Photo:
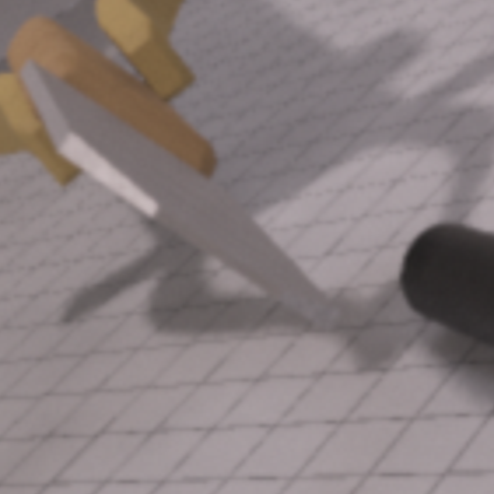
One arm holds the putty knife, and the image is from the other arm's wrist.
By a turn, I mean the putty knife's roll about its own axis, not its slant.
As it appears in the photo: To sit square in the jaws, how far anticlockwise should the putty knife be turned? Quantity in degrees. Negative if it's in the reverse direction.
-17
